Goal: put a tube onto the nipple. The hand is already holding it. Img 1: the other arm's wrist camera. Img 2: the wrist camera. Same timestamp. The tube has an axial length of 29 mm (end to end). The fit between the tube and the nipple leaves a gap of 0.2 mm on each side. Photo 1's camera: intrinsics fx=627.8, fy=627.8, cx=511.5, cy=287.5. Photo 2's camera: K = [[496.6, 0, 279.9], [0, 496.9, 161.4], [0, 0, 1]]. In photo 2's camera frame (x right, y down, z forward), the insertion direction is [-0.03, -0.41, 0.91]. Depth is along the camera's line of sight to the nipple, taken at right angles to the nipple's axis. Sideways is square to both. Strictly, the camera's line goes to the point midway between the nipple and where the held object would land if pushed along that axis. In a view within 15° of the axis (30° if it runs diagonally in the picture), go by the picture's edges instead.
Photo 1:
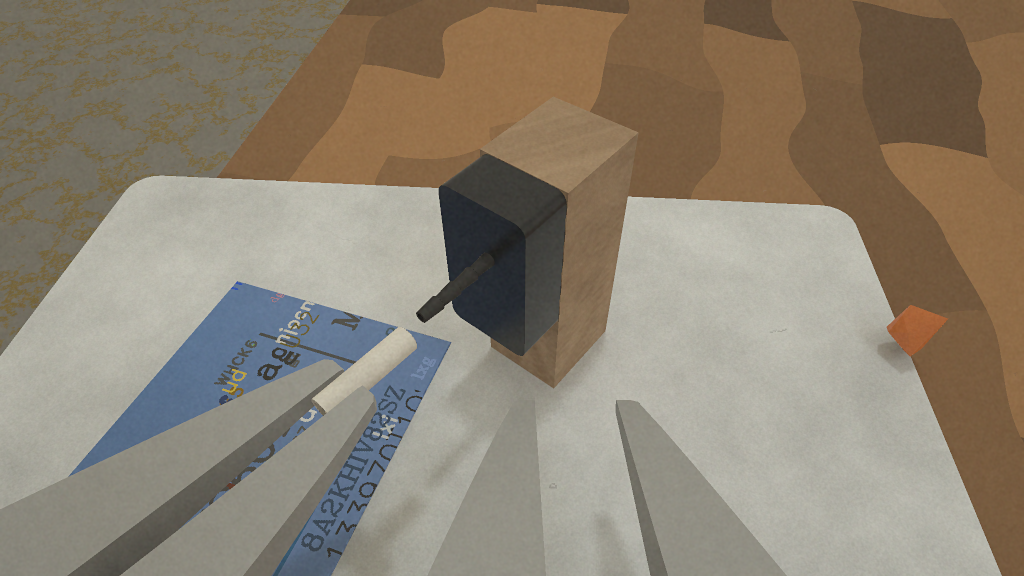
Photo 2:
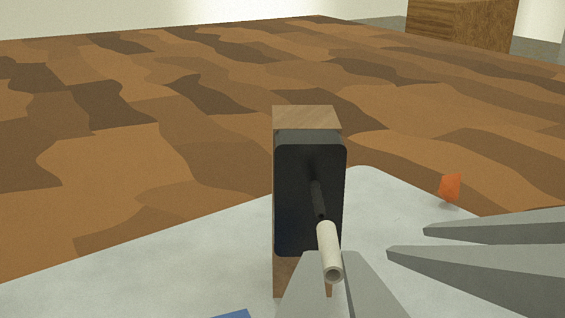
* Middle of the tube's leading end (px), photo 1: (408, 337)
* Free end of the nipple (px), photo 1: (420, 317)
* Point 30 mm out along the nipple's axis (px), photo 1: (336, 389)
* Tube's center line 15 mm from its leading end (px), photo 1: (365, 373)
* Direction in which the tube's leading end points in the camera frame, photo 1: [0.65, -0.59, 0.48]
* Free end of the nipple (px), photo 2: (321, 216)
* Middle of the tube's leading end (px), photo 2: (326, 228)
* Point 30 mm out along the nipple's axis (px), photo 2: (330, 260)
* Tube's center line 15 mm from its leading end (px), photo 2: (329, 250)
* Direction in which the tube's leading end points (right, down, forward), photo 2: [0.00, -0.43, 0.90]
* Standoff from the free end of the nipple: 6.5 mm
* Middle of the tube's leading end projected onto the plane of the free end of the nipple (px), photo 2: (324, 219)
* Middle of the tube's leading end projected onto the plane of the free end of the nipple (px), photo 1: (424, 322)
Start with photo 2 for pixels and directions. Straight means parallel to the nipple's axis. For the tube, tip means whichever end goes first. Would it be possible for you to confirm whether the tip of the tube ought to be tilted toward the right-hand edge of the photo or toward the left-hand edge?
It ought to be tilted toward the left-hand edge.
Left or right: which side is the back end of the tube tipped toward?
Left
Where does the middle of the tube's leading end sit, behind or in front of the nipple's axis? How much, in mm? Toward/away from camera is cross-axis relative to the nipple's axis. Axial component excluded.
Behind, 1.6 mm
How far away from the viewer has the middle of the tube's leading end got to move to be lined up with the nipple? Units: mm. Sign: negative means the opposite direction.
-1.6
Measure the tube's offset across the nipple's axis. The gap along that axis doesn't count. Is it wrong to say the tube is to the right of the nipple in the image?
No
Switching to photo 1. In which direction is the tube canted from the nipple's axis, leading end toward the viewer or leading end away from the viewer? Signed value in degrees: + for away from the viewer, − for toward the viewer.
-2
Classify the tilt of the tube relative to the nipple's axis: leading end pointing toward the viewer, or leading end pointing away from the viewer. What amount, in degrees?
Toward, 2°
